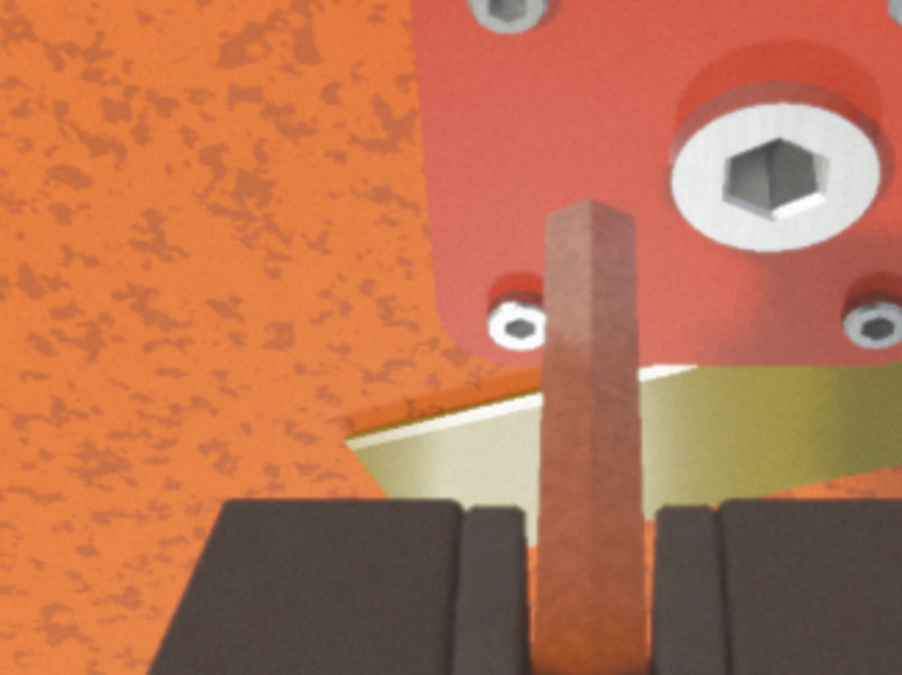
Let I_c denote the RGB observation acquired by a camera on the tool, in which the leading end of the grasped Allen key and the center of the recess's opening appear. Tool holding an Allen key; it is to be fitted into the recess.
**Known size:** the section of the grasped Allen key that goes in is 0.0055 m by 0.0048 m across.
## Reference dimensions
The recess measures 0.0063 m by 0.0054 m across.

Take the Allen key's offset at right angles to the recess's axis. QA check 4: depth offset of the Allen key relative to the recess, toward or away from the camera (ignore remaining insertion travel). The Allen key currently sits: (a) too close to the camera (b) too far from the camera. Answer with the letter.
a

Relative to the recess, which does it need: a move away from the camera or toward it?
away

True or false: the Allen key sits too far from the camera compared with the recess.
False

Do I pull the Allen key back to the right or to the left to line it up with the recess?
right
